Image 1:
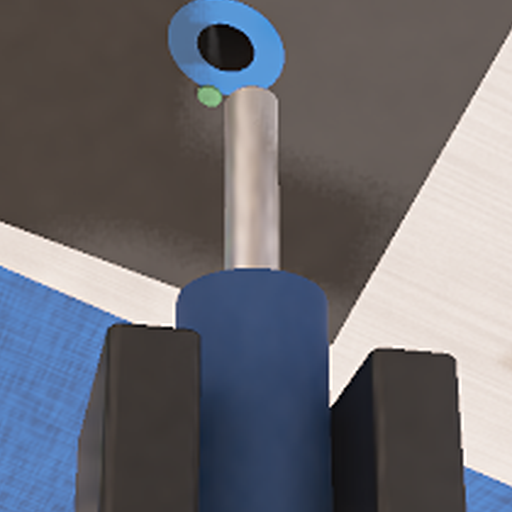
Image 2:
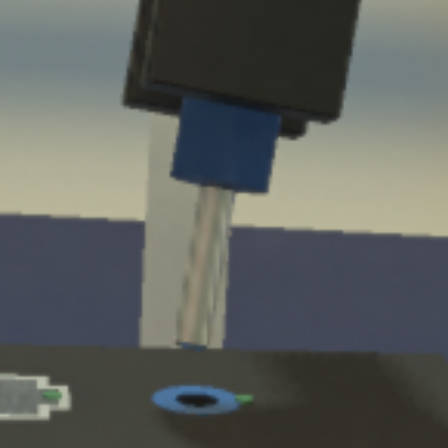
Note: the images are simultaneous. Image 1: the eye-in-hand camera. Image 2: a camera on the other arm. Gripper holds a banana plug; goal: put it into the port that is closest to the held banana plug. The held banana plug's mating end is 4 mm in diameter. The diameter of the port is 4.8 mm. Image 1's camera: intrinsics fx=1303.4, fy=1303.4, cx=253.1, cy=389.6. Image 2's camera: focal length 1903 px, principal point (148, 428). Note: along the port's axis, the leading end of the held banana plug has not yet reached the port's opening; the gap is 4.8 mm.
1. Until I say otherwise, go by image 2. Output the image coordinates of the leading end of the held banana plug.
(190, 348)
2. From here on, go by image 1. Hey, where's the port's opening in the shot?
(225, 48)
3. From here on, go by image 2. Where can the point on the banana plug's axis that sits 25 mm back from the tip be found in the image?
(229, 120)
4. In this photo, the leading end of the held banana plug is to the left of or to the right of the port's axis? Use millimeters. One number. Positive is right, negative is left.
-1.0
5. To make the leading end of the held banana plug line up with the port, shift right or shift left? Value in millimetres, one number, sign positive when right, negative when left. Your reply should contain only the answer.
+1.0
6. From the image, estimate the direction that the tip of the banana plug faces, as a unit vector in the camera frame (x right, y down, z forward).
[-0.17, 0.98, 0.03]
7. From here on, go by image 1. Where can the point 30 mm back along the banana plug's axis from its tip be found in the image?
(251, 461)
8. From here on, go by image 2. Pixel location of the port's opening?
(196, 400)
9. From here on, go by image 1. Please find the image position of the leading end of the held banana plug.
(251, 96)
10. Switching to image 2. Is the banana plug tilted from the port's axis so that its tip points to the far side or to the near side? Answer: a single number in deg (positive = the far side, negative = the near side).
-18
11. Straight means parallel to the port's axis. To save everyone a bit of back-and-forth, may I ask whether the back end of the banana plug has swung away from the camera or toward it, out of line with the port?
Away
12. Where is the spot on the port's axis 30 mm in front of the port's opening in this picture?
(212, 122)
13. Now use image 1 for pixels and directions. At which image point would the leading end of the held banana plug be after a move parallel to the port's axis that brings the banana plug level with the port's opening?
(266, 57)
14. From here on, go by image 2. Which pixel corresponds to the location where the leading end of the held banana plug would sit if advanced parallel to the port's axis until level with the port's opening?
(187, 390)
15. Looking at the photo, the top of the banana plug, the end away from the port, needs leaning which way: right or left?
left
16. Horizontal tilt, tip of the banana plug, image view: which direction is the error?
Left
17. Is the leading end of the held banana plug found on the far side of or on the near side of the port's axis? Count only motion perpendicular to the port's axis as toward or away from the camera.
far side
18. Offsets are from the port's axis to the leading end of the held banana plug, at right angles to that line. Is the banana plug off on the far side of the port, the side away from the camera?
Yes
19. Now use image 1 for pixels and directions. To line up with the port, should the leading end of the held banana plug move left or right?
left
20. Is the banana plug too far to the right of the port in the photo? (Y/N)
Y
